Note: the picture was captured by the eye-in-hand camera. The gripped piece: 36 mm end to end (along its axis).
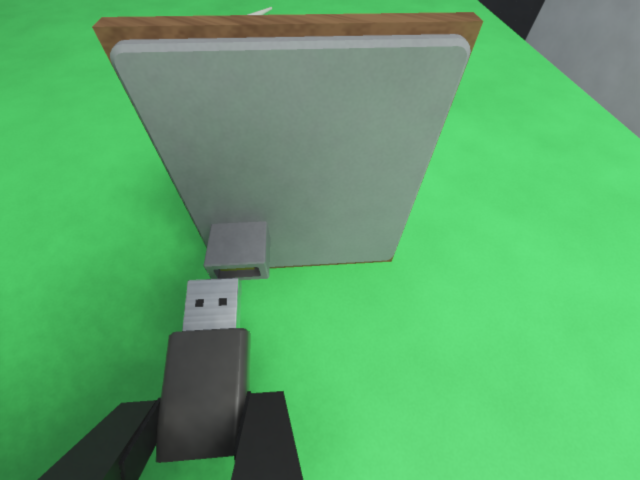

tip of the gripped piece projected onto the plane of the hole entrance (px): [219, 254]
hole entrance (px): [237, 272]
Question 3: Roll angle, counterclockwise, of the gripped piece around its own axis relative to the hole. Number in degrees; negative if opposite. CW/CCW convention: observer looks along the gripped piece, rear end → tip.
-2
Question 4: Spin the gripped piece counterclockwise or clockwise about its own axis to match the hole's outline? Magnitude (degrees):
2° counterclockwise
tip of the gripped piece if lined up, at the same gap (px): [235, 297]
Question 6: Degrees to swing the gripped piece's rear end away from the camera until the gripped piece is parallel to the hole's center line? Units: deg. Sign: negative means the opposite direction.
-13
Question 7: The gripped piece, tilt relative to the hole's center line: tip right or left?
left
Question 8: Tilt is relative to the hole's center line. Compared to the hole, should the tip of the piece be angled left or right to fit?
Right.
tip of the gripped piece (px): [215, 281]
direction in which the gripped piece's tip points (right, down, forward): [-0.06, -0.92, 0.39]
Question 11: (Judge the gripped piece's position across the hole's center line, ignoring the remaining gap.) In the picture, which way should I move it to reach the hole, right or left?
right
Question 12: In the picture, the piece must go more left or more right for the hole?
More right
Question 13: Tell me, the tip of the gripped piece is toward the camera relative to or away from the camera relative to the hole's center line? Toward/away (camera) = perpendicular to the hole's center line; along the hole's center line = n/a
toward
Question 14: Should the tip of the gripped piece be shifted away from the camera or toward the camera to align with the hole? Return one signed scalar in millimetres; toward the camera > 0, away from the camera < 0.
-8.5
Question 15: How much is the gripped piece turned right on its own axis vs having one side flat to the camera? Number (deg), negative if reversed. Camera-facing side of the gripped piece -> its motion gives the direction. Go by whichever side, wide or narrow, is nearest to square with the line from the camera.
-16
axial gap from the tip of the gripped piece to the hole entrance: 7.8 mm
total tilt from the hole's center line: 13°
